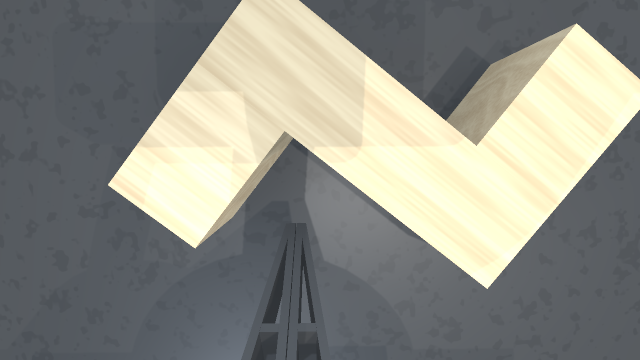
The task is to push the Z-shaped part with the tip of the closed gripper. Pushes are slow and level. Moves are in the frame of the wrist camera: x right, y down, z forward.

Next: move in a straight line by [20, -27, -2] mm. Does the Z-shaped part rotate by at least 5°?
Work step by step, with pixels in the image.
The push goes from [296, 236] to [369, 136].
In the image, it goes mostly up.
The center of mass is at [368, 140].
The push's line passes through the center of mass.
Pushing up, through the center of mass, slides it with almost no turn.
Answer: No
